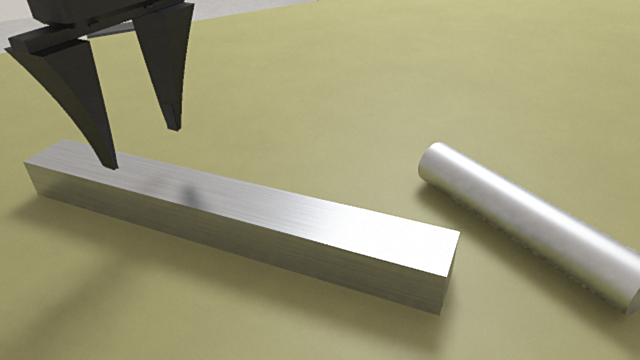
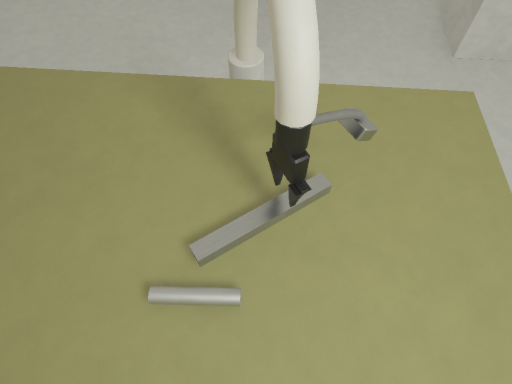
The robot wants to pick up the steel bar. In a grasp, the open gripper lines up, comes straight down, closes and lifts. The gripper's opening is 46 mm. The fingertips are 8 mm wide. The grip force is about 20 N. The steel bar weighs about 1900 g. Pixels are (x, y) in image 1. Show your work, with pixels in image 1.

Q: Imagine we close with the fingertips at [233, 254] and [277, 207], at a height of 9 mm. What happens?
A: Way in: clear.
The fingers overlap it by 18 mm from their tips.
Width at the pads: 32 mm
Once gripped, the pads press on it head-on.
Weight: about 1900 g
Center of mass: [216, 210], 28 mm horizontally from the middle of where it's gripped
That's more twist than the pads can resist.
Answer: It swings in the fingers, since they grip too far from its center of mass.
